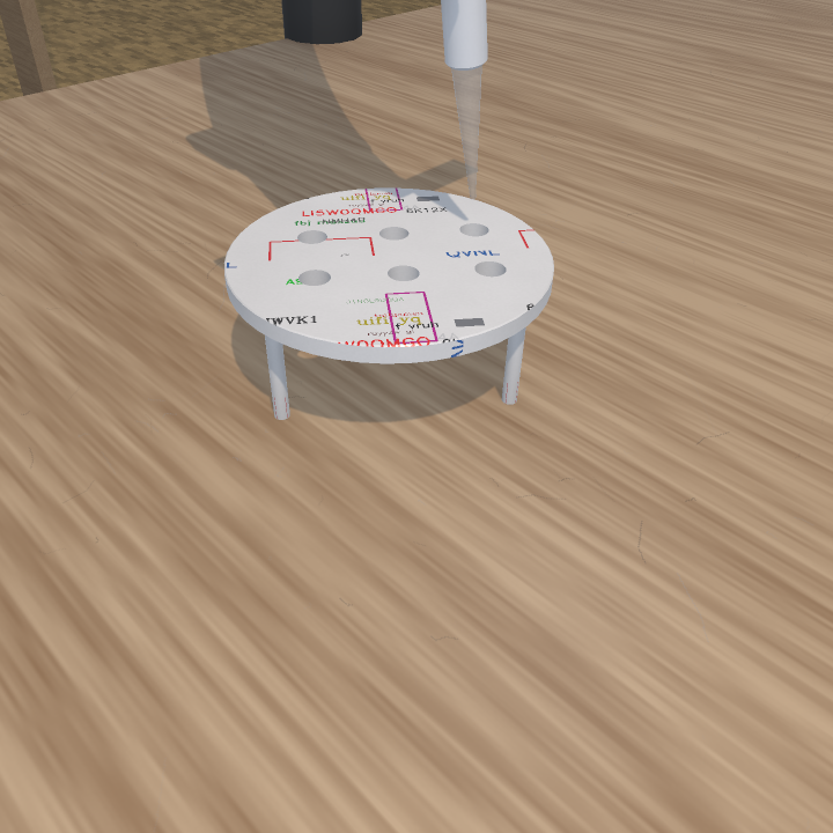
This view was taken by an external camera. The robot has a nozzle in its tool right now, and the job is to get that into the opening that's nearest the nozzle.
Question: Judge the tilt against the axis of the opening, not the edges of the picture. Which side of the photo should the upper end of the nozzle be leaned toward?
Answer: The right.
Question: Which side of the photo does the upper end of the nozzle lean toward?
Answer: The left.
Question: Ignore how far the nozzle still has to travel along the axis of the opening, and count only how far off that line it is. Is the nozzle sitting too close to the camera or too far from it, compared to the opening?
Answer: Too far
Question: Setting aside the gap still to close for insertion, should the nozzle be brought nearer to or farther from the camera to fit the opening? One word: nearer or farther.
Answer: nearer
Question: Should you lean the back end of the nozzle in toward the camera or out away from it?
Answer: away
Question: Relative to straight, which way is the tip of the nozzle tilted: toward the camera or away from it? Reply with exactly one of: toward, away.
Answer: away
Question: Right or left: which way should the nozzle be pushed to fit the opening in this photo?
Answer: It should be pushed to the right.
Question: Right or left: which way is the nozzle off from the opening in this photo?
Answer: It's off to the left.
